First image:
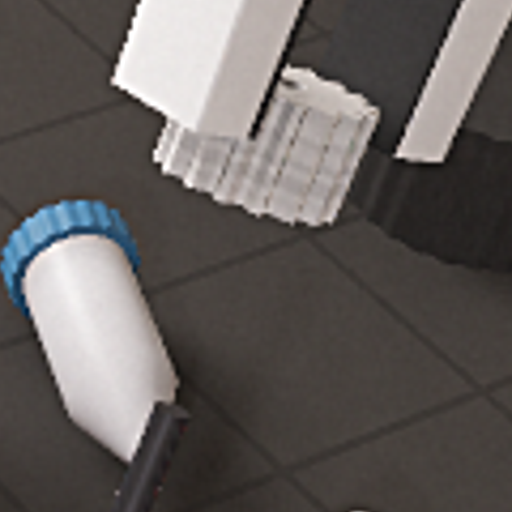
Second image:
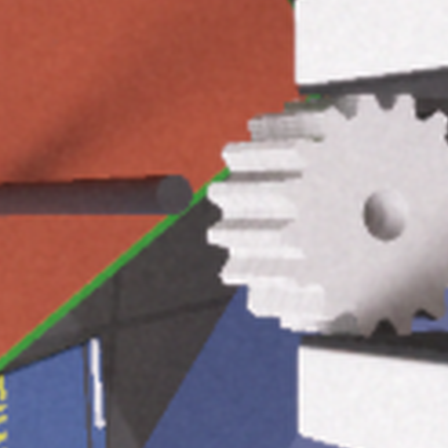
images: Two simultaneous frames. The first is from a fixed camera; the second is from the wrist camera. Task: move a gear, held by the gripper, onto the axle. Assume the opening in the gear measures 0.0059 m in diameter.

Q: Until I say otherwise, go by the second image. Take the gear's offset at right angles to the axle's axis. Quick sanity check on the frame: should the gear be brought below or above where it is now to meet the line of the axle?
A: Above
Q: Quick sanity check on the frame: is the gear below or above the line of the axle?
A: Below
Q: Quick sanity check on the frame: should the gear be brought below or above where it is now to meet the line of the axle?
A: Above
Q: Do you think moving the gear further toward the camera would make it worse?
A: Yes
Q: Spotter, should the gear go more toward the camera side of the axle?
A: No
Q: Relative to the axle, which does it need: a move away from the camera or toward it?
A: away
